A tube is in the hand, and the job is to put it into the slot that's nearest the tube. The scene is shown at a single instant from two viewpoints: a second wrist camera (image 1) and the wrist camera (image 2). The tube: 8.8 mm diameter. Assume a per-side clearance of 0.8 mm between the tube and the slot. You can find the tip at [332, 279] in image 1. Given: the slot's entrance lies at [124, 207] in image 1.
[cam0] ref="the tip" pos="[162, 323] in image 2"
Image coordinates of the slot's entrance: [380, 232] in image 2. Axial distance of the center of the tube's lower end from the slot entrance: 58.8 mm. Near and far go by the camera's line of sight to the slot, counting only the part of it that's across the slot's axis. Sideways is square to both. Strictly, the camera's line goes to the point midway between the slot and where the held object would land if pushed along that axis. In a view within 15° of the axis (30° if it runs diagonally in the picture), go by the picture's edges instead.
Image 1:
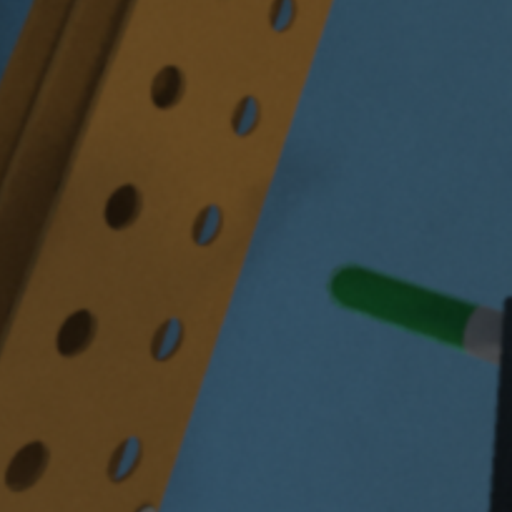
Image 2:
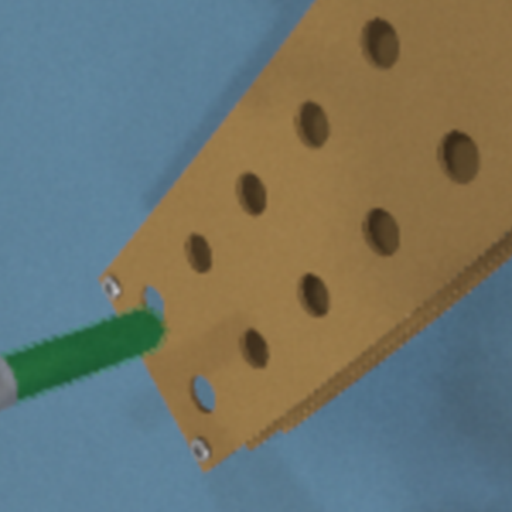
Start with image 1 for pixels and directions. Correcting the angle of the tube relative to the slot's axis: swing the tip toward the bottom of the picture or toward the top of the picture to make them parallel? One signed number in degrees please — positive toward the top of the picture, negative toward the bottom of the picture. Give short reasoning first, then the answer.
Tip at [332, 279]
30 mm back along its center line: [463, 325]
If it were straight, that would be at [463, 325]
The difference has a component of 0.0 px toward the bottom of the picture
At about 5.82 px/mm, that's 0.0 / 5.82 = 0.0 mm
Its rear end leans asin(0.0 / 30) = 0° that way
So: 0

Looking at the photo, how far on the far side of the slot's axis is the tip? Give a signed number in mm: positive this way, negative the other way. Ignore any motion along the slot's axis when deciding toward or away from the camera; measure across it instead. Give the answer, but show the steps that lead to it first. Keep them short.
Image 1: tip at [332, 279], slot at [124, 207]
Image 2: tip at [162, 323], slot at [380, 232]
Let g be the gap along the axis, d the offset away from image 1's camera, and s the offset downward in image 1
s ≈ 0.2 mm
In image 1 it looks 40.8 mm out along the axis: 0.7 g + 0.71 d = 40.8
In image 2 it looks 0.6 mm across the axis (down is positive): -0.98 d - 0.18 s = 0.6
Solving: g = 58.9 mm, d = -0.6 mm
So: -0.6

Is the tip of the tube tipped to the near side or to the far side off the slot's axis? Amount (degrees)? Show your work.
Tip at [332, 279]
30 mm back along its center line: [463, 325]
If it were straight, that would be at [463, 325]
The difference has a component of 0.0 px to the near side
At about 2.52 px/mm, that's 0.0 / 2.52 = 0.0 mm
Its rear end leans asin(0.0 / 30) = 0° that way
So: 0°
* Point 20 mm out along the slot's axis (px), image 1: [189, 229]
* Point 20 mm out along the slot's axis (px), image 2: [314, 260]
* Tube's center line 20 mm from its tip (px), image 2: [68, 358]
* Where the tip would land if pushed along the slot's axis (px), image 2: [382, 234]
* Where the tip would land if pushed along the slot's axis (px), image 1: [121, 207]
